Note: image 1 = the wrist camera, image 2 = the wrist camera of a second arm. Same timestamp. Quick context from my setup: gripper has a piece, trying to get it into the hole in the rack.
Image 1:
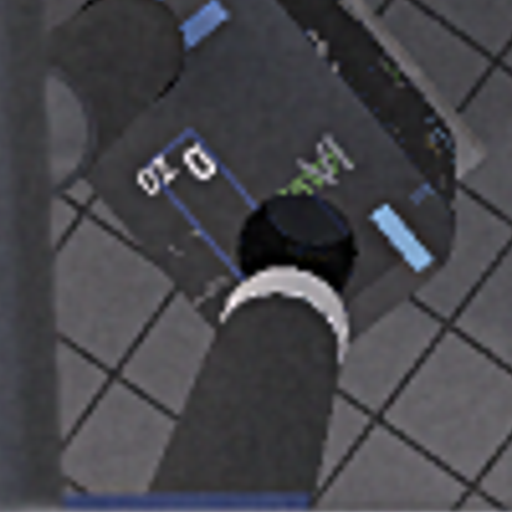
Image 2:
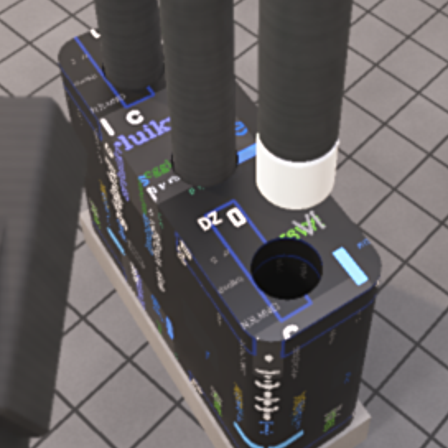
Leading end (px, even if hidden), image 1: (285, 327)
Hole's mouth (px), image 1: (296, 251)
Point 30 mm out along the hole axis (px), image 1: (280, 300)
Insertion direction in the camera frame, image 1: [0.00, -0.36, 0.93]
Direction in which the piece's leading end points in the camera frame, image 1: [0.00, -0.36, 0.93]
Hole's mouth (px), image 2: (286, 267)
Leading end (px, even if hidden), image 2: (295, 180)
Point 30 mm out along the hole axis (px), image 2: (291, 182)
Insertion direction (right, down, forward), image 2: [-0.08, 0.67, 0.74]
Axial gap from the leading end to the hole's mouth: 33.9 mm
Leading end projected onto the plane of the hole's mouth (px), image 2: (289, 277)
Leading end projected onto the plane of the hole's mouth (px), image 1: (303, 269)
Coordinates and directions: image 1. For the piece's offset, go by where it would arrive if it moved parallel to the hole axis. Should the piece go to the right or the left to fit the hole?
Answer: It should go to the left.
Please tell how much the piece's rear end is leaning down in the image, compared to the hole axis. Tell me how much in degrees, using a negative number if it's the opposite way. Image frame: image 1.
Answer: 0.0
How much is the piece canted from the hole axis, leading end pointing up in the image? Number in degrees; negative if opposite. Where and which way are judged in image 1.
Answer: 0.0
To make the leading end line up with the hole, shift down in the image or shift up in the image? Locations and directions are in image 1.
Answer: Up
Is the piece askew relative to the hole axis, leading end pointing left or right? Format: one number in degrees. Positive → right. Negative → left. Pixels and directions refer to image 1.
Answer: 0.0
